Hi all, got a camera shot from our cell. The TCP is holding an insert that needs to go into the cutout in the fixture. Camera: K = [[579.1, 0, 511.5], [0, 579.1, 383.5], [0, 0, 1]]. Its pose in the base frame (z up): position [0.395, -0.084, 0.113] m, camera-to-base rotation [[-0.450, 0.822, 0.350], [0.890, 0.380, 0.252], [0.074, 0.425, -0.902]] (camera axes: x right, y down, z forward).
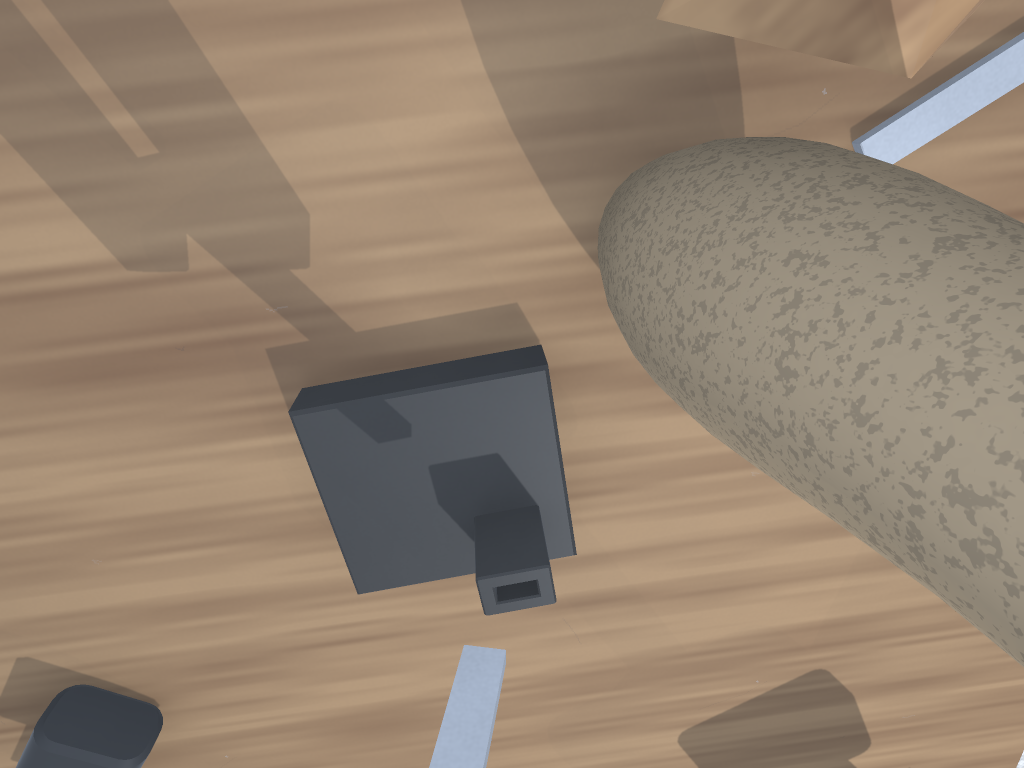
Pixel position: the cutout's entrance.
[516, 592]

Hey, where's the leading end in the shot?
[485, 653]

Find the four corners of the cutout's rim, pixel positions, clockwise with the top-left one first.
[494, 588], [536, 581], [539, 595], [497, 603]

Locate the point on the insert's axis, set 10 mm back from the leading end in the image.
[473, 704]

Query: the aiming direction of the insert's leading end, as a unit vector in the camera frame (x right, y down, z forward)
[0.14, -0.35, 0.93]

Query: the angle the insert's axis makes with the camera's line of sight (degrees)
46.7

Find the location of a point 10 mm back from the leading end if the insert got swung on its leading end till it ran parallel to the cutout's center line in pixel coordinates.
[487, 708]

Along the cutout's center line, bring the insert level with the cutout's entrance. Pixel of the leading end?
[482, 592]

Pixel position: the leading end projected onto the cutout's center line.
[523, 652]

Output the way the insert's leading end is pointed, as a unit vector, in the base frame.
[-0.03, 0.23, -0.97]

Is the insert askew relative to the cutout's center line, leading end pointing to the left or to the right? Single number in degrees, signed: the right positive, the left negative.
12.2

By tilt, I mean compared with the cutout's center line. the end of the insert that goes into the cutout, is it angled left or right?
right

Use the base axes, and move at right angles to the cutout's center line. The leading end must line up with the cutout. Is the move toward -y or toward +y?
+y

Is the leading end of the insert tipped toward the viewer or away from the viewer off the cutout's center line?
Away

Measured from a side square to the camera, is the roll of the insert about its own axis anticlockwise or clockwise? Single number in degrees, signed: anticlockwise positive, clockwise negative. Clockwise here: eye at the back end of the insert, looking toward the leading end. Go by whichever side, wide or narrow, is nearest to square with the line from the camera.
10.4

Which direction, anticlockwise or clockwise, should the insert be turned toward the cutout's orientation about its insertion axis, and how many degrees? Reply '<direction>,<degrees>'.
anticlockwise,10.0

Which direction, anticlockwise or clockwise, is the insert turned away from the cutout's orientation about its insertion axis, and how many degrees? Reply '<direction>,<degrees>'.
clockwise,10.0

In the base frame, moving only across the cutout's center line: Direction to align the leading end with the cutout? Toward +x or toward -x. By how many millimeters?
3 mm -x

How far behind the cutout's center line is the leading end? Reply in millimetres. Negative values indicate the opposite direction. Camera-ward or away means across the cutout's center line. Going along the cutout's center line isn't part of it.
-1

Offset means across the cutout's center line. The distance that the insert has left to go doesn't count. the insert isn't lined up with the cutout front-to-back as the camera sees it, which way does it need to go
back, away from the camera

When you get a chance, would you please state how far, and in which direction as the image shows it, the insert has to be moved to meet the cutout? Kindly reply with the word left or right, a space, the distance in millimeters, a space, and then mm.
right 6 mm

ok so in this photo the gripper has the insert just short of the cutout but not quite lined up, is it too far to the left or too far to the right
too far to the left

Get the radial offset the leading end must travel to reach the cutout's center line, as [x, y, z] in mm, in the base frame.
[-2.5, 6.0, 0.0]

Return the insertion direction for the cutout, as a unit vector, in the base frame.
[0.00, 0.00, -1.00]
